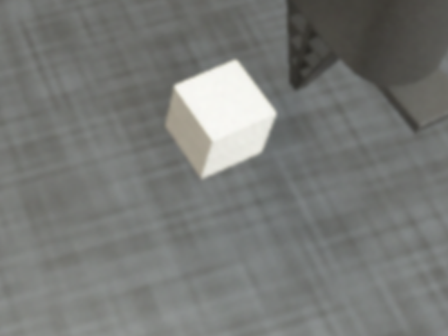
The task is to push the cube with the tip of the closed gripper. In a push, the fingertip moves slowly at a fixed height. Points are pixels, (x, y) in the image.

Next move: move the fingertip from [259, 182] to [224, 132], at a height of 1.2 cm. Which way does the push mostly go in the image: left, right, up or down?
up

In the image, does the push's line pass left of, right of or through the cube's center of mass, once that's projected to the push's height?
Through it

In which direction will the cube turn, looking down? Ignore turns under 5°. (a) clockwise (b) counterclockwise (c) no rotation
c
